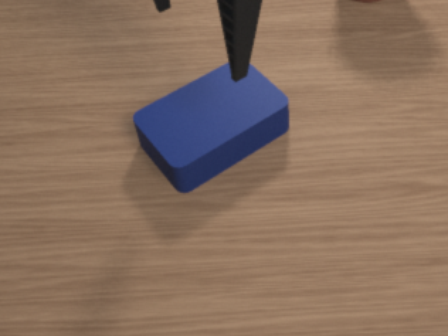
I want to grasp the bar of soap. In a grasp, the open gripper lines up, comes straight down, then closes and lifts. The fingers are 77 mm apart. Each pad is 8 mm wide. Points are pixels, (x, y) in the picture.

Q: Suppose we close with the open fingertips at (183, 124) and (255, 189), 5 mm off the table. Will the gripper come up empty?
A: Yes.
